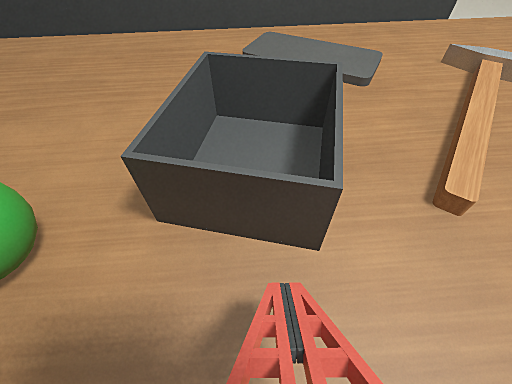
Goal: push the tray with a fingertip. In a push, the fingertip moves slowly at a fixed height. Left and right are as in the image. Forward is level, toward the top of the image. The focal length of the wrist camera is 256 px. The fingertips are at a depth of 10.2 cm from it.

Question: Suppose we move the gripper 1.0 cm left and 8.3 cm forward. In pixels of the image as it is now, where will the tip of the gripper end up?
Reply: [257, 149]

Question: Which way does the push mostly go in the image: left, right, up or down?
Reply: up

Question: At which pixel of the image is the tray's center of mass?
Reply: [254, 145]

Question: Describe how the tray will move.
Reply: It slides along with almost no turn.
